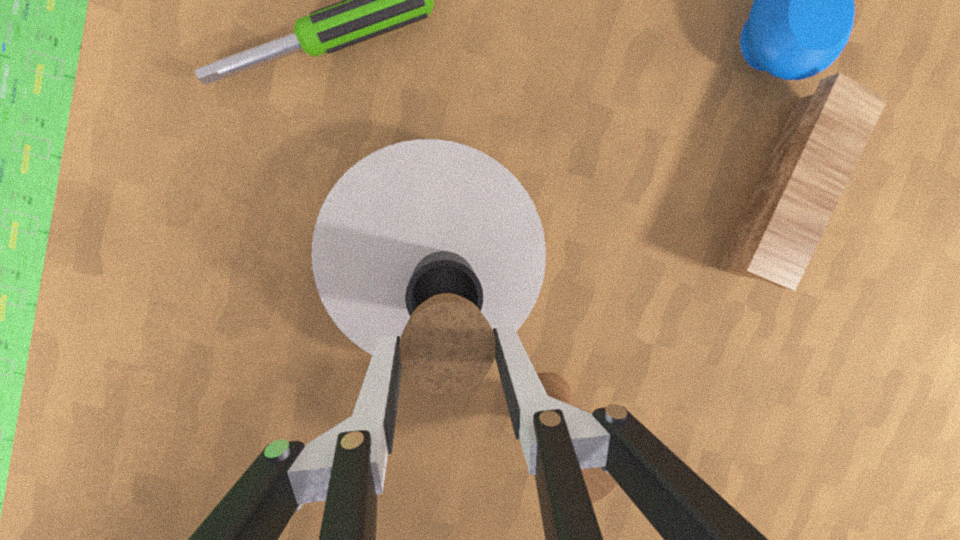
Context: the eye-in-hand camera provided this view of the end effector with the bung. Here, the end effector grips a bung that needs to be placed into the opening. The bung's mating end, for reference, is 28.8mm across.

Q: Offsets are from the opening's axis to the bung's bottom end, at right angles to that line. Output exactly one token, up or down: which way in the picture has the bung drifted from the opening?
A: down
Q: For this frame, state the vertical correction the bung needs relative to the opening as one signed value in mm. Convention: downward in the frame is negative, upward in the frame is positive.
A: +5.3 mm
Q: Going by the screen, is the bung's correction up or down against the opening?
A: The correction is up on the screen.
